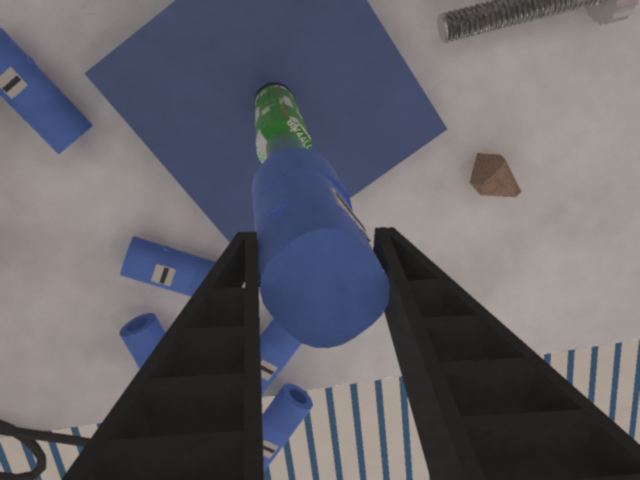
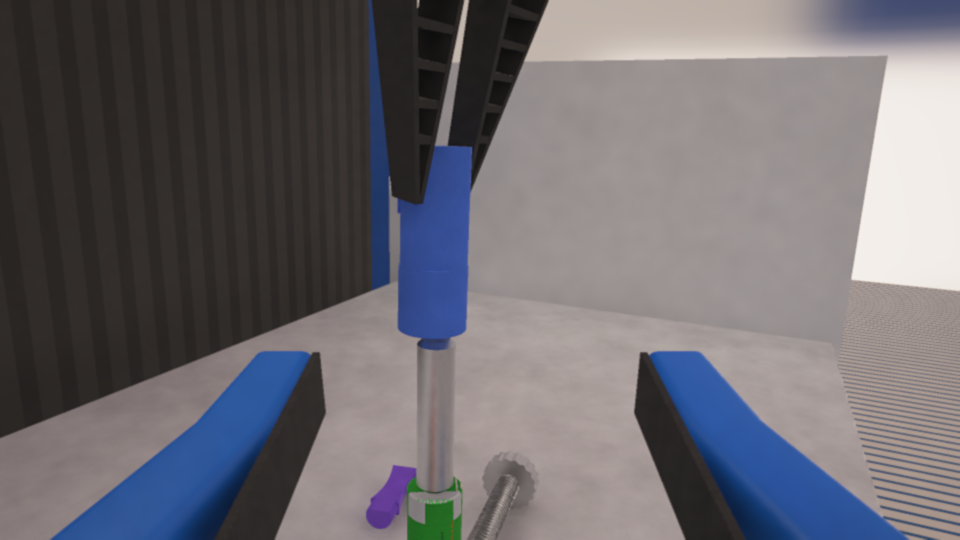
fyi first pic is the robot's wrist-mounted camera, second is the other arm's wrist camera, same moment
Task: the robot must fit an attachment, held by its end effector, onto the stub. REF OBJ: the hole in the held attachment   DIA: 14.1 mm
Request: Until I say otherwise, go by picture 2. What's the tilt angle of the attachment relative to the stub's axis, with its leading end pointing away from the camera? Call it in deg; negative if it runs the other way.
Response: -1.0
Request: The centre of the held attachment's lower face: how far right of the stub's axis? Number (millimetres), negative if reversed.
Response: -2
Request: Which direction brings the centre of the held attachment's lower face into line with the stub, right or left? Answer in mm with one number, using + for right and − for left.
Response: 2
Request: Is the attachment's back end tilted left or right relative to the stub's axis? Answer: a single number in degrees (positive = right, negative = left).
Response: 0.8
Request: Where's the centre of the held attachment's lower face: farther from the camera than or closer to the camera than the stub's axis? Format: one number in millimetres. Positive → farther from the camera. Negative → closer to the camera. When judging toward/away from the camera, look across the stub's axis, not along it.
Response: 1
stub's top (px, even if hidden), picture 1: (294, 193)
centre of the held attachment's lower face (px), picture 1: (295, 189)
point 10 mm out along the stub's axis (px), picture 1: (296, 204)
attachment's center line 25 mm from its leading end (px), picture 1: (304, 219)
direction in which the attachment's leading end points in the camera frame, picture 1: [-0.13, -0.37, 0.92]
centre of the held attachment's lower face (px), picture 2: (432, 328)
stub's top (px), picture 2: (436, 338)
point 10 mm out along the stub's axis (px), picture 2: (436, 311)
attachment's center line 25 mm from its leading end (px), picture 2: (433, 259)
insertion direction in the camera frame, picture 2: [-0.03, 0.97, 0.22]
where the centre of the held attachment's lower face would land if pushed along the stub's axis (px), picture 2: (432, 337)
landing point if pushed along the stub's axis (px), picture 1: (294, 186)
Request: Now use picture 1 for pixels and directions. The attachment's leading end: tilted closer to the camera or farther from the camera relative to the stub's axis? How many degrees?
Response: 0.3° closer
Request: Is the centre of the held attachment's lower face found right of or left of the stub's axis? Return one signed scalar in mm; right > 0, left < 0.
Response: 1
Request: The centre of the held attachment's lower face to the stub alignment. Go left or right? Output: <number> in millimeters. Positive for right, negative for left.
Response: -1
